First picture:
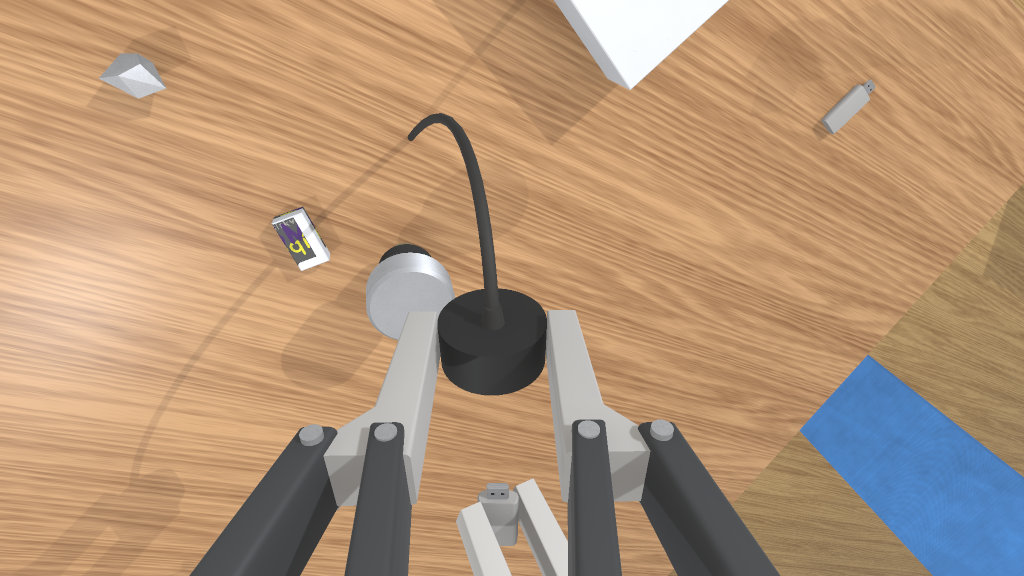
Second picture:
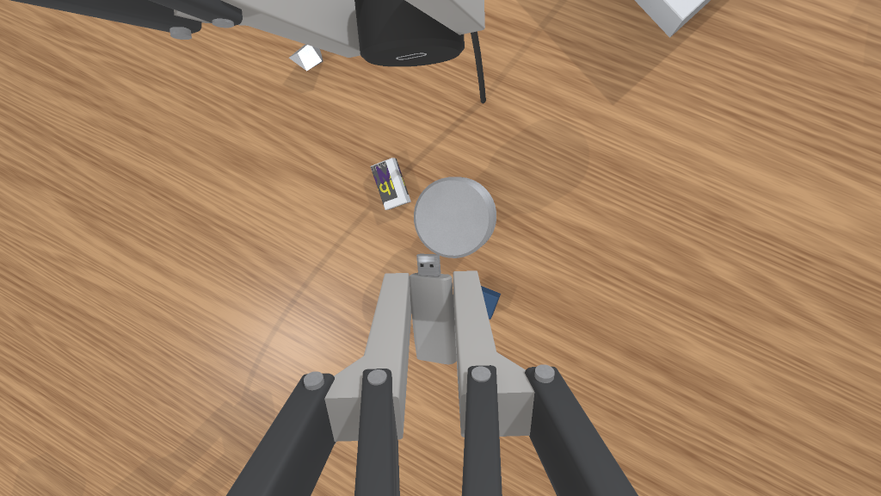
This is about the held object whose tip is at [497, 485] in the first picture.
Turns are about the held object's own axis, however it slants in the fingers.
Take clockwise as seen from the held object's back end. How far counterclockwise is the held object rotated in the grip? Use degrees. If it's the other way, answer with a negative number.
+29
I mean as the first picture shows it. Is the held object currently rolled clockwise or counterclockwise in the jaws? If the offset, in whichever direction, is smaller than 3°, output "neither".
Clockwise
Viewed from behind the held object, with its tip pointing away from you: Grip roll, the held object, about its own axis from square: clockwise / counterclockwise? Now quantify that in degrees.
Counterclockwise, 29°
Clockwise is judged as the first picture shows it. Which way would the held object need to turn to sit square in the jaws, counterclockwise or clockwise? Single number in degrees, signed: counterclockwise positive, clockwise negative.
+29
